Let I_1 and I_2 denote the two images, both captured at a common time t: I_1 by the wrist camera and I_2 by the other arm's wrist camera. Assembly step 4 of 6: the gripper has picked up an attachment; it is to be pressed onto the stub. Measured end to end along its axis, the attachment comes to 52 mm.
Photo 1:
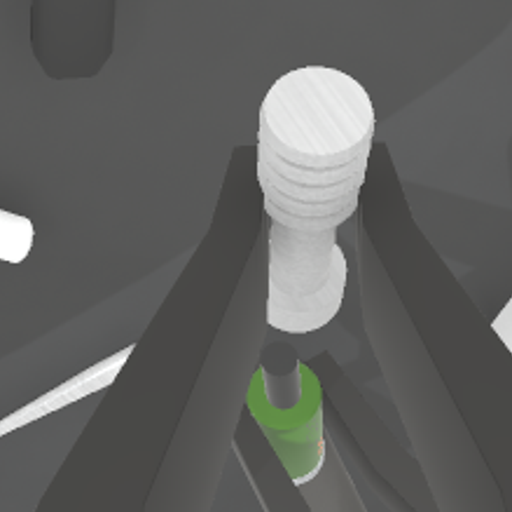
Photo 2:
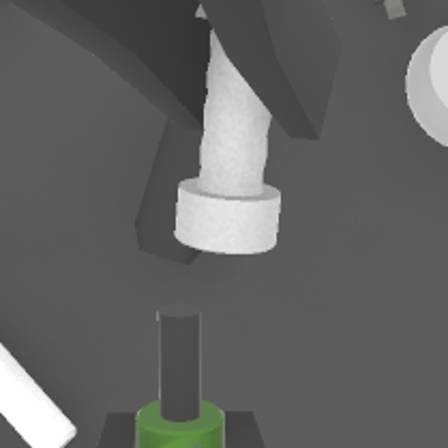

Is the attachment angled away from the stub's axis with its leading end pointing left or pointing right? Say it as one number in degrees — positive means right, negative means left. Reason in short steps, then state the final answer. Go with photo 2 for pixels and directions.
Leading end at (225, 240)
20 mm back along its center line: (237, 111)
If it were straight, that would be at (227, 110)
The difference has a component of 9.9 px right
At about 6.73 px/mm, that's 9.9 / 6.73 = 1.5 mm
Its tail end leans asin(1.5 / 20) = 4° that way, so its leading end points left
=> -4
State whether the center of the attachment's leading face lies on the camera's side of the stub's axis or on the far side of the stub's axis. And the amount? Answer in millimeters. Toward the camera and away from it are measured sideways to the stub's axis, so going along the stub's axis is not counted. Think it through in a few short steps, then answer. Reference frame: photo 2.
Photo 2: leading end at (225, 240), stub at (179, 310)
Photo 1: leading end at (296, 290), stub at (279, 358)
Let g be the gap along the axis, d the offset away from photo 2's camera, and s the offset to the right in photo 2
s ≈ 6.9 mm
In photo 2 it looks 10.9 mm out along the axis: 0.95 g + 0.3 d - 0.01 s = 10.9
In photo 1 it looks 11.0 mm out along the axis: 0.38 g + 0.85 d + 0.35 s = 11.0
Solving: g = 9.7 mm, d = 5.7 mm
=> far side, 5.7 mm
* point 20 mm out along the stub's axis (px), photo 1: (273, 310)
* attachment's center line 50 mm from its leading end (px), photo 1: (317, 118)
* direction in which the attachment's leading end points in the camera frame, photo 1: [-0.12, 0.54, 0.83]
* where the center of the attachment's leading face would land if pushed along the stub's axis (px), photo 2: (224, 299)
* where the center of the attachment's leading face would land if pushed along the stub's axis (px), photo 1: (297, 314)
